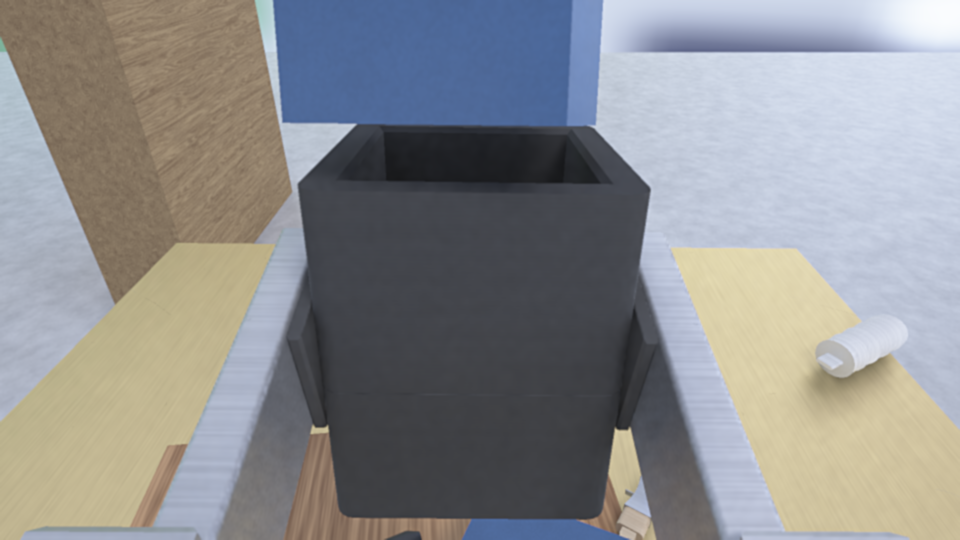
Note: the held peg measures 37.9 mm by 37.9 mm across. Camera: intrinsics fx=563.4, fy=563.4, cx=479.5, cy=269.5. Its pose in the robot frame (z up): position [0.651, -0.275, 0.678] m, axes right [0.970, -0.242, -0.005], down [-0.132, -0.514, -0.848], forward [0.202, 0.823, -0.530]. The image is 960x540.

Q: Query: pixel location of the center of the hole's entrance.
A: (475, 149)
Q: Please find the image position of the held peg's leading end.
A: (461, 124)
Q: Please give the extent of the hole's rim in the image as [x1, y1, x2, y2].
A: [343, 127, 605, 182]
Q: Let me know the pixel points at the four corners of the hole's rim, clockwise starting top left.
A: (383, 127), (567, 129), (605, 182), (343, 178)
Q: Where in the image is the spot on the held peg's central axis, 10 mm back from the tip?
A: (461, 56)
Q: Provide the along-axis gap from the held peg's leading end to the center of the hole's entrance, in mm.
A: 6 mm
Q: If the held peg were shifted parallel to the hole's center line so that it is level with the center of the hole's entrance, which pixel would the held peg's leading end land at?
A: (461, 164)
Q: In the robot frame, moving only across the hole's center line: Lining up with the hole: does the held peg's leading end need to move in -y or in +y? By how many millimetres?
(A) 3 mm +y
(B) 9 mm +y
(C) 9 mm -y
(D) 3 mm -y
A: B
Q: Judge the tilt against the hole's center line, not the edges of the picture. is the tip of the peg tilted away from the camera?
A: no
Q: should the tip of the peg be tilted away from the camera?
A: yes
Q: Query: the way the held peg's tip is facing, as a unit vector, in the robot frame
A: [-0.09, -0.29, -0.95]
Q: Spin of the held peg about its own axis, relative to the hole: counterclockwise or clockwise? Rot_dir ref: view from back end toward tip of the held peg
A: clockwise
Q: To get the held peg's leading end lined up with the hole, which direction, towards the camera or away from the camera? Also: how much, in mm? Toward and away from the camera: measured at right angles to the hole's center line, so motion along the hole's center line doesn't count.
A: away, 10 mm
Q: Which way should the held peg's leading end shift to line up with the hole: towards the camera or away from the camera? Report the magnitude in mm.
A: away, 10 mm
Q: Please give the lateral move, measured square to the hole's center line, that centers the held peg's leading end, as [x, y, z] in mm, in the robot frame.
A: [4.5, 9.3, -1.2]
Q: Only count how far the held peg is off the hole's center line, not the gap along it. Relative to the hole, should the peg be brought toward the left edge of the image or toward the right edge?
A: It should be brought toward the right edge.
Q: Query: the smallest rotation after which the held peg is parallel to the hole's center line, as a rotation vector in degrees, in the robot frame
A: [10, -2, 0]
